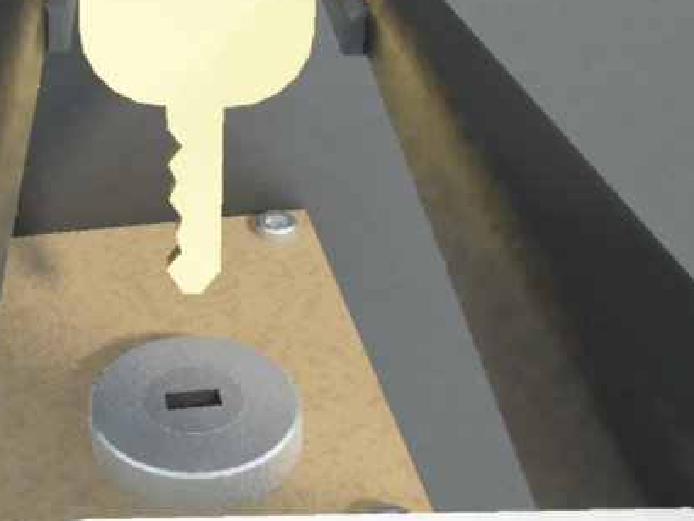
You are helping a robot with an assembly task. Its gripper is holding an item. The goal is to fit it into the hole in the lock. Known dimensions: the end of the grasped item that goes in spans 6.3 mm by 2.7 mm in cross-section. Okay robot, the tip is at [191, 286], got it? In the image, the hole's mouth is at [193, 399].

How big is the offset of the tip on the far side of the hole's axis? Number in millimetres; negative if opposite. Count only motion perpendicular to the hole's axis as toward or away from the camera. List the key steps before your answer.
Tip at [191, 286], hole at [193, 399]
Gap along the axis ≈ 16.8 mm
Pushed straight in, it lands at [200, 406]
Its miss has a component of 7.3 px closer to the camera
Scale that way ≈ 5.53 px/mm
Offset = 7.3 / 5.53 = 1.3 mm
=> -1.3
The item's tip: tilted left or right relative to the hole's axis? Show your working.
Tip at [191, 286]
30 mm back along its center line: [194, 48]
If it were straight, that would be at [173, 53]
The difference has a component of 21.7 px right
At about 9.06 px/mm, that's 21.7 / 9.06 = 2.4 mm
Its tail end leans asin(2.4 / 30) = 5° that way, so its tip points left
=> left
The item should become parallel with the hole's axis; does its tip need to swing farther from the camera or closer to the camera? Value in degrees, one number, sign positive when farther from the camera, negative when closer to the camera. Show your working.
If it were straight, the item would be seen about 56° from end-on
It's seen about 58° from end-on
Its tail end leans 58 - 56 = 2° farther from the camera, so its tip points closer to the camera
=> +2
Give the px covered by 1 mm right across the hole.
8.2
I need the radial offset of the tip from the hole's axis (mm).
1.6
